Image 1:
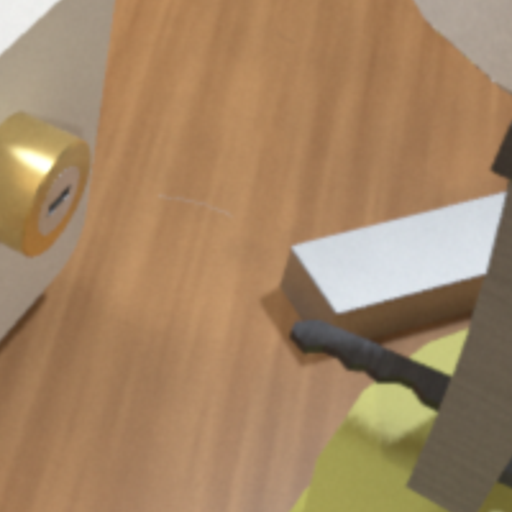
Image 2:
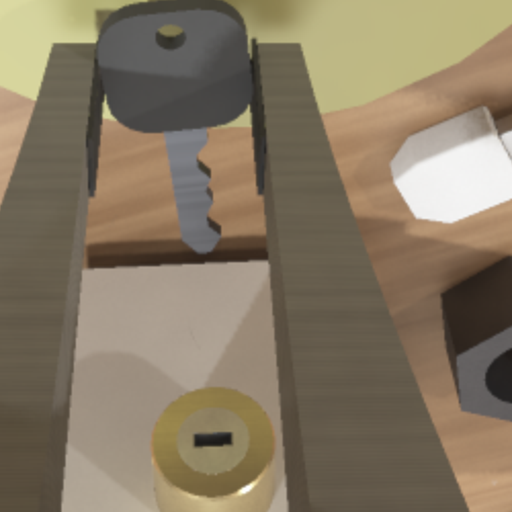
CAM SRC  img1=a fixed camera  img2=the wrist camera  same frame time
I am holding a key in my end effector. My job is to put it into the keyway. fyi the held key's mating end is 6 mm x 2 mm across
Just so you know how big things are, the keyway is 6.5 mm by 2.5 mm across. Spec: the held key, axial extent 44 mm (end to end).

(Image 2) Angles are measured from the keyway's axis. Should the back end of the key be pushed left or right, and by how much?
Right, 5°
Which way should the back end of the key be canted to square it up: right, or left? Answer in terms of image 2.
It should be canted right.
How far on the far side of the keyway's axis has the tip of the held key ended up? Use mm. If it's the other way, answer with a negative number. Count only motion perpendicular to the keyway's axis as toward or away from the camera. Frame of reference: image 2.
+2.9
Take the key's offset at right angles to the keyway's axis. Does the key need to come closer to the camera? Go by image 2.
Yes.
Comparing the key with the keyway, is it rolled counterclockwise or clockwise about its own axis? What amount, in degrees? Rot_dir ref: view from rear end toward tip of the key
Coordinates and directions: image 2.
0°
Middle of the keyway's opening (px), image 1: (58, 200)
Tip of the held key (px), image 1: (292, 329)
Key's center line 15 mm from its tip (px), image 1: (388, 370)
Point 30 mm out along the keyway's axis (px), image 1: (227, 283)
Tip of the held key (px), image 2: (204, 247)
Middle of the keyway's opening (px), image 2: (213, 439)
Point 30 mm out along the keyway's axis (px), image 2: (208, 315)
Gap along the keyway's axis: 41.4 mm
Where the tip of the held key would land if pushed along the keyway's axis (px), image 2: (211, 424)
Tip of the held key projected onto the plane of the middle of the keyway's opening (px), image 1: (57, 212)
